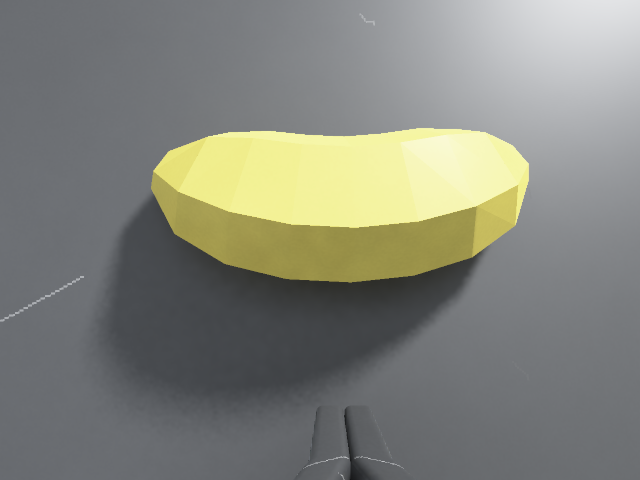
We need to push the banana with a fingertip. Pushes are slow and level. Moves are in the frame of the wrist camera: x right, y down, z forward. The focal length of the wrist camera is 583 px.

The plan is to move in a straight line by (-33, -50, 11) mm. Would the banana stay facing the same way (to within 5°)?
No

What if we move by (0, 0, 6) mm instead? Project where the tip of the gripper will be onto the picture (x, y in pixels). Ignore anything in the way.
(341, 444)

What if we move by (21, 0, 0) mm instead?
(438, 454)
